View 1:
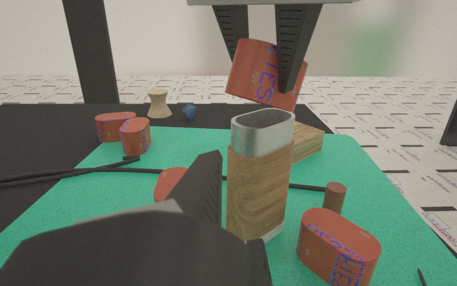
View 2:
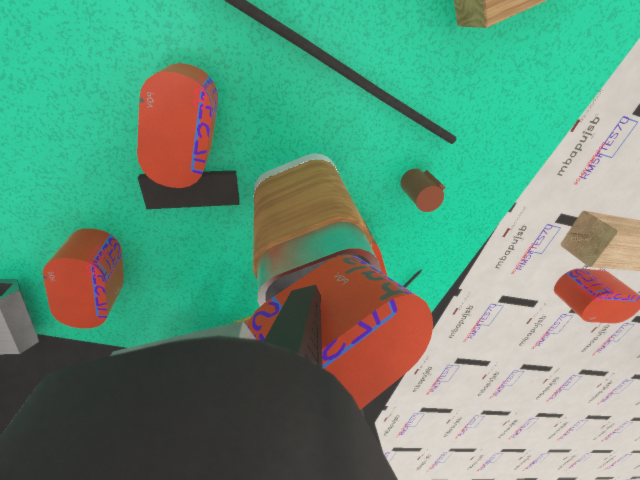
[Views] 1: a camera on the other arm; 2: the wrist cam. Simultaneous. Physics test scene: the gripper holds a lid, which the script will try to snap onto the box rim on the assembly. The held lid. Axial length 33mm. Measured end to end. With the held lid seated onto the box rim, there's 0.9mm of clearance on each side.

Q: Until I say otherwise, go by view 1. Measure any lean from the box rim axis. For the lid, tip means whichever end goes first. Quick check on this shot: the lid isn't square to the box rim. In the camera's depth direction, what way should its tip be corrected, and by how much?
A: Away from the camera, 18°

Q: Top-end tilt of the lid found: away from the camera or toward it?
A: The top end is tilted 18° away from the camera.

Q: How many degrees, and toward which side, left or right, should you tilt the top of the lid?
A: 12 degrees, left

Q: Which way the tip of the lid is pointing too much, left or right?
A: It points too much to the left.

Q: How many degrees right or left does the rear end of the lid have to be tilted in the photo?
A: 12° left.

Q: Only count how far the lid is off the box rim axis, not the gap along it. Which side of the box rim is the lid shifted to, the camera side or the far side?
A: The camera side, 3.3 mm.

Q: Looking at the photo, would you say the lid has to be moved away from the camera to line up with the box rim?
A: Yes

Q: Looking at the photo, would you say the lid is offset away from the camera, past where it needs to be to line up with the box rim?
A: No

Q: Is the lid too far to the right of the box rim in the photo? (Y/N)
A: N

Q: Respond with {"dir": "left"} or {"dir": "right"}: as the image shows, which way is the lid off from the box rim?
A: {"dir": "left"}
